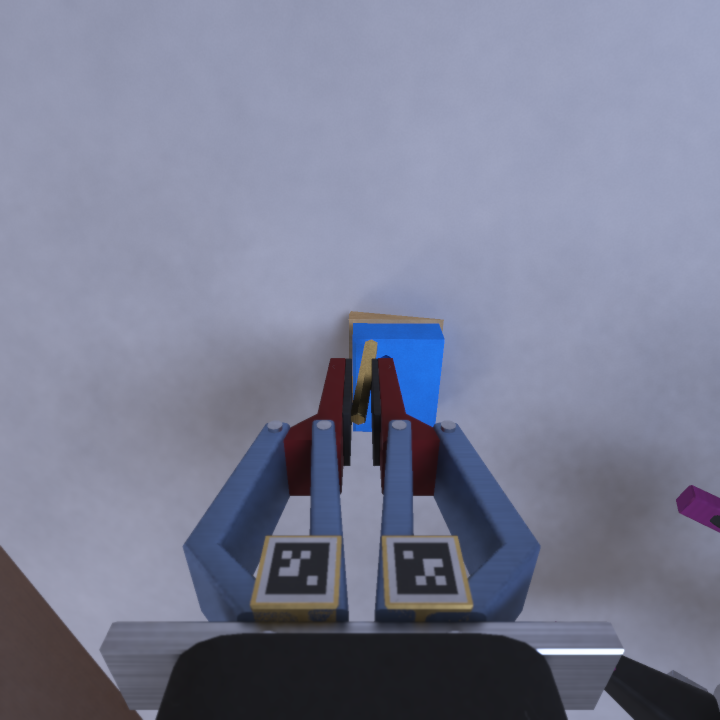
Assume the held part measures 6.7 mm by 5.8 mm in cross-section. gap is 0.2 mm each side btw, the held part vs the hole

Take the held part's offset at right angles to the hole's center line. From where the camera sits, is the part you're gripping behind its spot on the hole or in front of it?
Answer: In front
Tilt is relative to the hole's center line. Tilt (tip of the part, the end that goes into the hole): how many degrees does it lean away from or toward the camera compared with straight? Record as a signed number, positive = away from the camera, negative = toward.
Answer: -9°
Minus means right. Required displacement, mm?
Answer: -6 mm
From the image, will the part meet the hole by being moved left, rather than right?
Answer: No
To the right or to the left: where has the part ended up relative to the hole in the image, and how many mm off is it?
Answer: To the left, 6 mm
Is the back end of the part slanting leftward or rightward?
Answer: It slants leftward.
